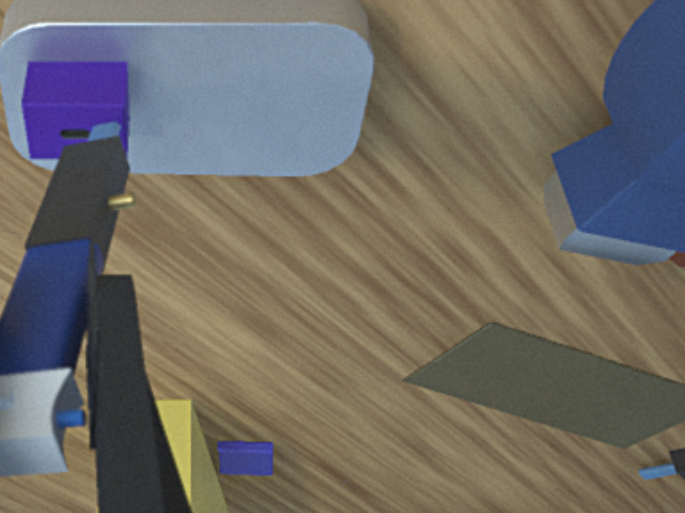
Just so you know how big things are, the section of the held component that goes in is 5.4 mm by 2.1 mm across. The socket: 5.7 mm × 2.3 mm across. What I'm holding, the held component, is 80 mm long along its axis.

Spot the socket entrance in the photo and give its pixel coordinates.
(75, 134)
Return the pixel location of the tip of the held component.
(106, 128)
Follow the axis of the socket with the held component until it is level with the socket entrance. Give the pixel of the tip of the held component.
(107, 116)
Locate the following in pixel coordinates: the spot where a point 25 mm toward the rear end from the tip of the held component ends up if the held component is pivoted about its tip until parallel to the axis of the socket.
(97, 237)
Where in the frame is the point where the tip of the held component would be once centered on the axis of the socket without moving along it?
(74, 146)
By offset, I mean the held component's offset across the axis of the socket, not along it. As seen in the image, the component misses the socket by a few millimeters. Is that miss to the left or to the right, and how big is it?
To the right, 5.8 mm
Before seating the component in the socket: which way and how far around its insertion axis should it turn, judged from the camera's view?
clockwise 16°
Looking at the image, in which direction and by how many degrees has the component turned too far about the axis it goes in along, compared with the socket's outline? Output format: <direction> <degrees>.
counterclockwise 16
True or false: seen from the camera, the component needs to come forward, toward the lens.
False
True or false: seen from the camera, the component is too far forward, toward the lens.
True
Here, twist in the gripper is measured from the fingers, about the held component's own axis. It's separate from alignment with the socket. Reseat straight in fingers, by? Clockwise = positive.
+18°
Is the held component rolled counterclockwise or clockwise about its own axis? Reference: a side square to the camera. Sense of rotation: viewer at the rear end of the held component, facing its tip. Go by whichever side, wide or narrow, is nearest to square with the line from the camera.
Counterclockwise
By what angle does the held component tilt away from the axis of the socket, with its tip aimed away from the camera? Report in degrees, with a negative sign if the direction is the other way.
19
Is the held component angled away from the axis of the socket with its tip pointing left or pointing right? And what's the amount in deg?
7° right
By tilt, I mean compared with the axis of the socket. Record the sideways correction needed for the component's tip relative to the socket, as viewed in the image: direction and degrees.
Left, 7°
